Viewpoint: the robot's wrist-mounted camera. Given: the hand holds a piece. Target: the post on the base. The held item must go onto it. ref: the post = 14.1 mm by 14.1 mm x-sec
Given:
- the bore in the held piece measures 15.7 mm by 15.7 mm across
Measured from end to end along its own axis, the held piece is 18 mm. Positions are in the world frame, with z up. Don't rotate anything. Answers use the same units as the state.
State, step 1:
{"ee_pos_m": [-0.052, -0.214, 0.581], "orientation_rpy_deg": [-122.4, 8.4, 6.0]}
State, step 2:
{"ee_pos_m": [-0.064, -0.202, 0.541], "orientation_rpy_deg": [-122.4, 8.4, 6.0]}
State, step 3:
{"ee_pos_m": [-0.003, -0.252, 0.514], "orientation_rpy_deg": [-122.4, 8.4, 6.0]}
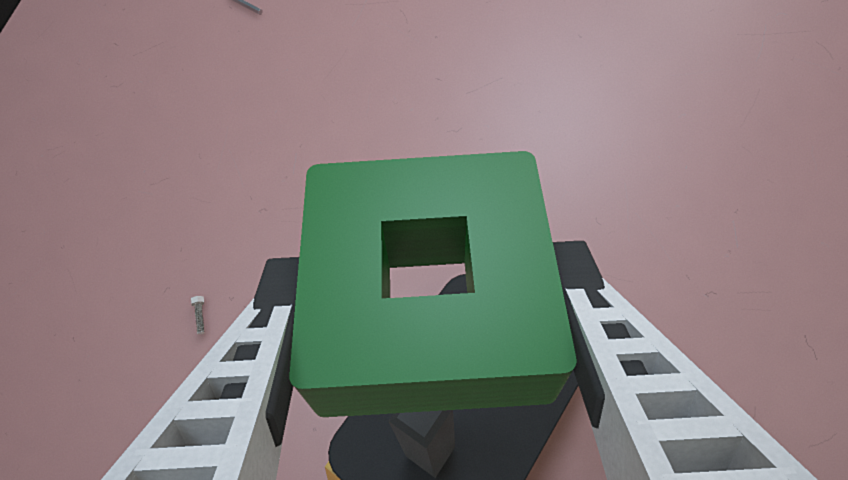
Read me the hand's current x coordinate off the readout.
-0.003

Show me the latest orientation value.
[-122.4, 8.4, 6.0]

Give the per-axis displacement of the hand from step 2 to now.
[0.061, -0.050, -0.027]
